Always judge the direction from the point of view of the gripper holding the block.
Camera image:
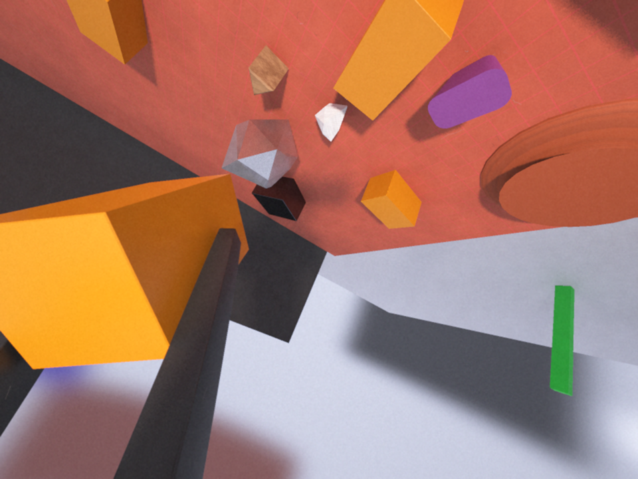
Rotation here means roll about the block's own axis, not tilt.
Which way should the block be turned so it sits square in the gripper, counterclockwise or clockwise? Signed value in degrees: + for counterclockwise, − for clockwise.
-7
